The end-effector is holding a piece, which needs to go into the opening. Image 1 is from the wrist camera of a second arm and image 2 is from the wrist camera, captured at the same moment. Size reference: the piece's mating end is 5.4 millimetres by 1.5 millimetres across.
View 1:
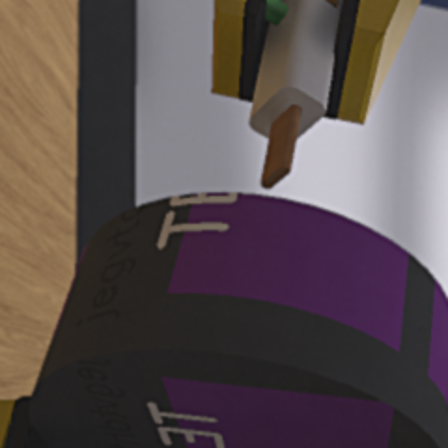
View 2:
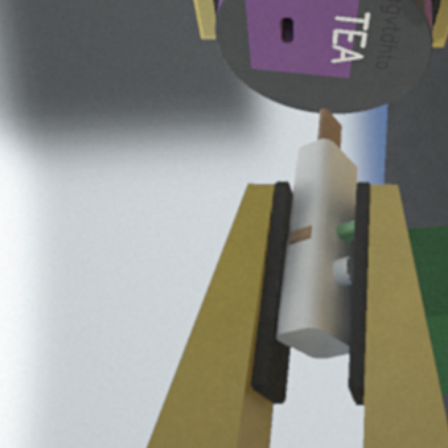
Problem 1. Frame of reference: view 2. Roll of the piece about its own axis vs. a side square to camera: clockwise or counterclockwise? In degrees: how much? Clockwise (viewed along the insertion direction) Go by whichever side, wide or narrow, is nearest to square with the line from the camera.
Counterclockwise, 36°
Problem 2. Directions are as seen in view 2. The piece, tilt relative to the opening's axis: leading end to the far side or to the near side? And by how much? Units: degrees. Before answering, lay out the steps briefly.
If it were straight, the piece would be seen about 54° from end-on
It's seen about 47° from end-on
Its back end leans 54 - 47 = 7° to the near side, so its leading end points to the far side
Answer: Far side, 7°
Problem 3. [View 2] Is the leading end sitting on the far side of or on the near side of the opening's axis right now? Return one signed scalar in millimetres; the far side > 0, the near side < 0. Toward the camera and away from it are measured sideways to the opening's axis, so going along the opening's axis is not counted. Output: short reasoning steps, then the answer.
View 2: leading end at [331, 118], opening at [287, 30]
View 1: leading end at [275, 178], opening at [332, 306]
Let g be the gap along the axis, d the offset away from view 2's camera, and s the offset to the right in view 2
s ≈ 8.6 mm
In view 2 it looks 12.4 mm out along the axis: 0.71 g + 0.7 d - 0.04 s = 12.4
In view 1 it looks 13.2 mm out along the axis: 0.82 g - 0.57 d - 0.07 s = 13.2
Solving: g = 17.3 mm, d = 0.7 mm
Answer: 0.7
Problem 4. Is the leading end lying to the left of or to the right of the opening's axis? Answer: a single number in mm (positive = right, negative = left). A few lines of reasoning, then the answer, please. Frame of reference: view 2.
Leading end at [331, 118], opening at [287, 30]
Gap along the axis ≈ 17.2 mm
Pushed straight in, it lands at [336, 40]
Its miss has a component of 49.7 px right
Scale that way ≈ 5.76 px/mm
Offset = 49.7 / 5.76 = 8.6 mm
Answer: 8.6
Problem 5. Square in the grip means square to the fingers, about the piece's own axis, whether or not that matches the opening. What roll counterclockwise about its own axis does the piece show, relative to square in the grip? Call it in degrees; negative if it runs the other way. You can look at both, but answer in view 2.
29
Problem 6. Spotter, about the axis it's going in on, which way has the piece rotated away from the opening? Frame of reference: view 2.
Counterclockwise
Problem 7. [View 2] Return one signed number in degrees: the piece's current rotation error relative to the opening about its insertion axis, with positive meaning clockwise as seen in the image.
-37
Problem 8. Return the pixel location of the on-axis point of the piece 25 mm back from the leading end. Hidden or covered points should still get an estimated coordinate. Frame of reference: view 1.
[305, 16]
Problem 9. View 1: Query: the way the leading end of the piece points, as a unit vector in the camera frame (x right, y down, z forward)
[-0.12, 0.91, -0.40]
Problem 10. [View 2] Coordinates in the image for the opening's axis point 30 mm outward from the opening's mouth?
[267, 179]
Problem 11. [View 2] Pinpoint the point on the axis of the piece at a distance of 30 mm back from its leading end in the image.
[319, 289]
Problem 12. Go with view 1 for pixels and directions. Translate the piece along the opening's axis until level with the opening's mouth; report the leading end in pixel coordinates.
[248, 303]
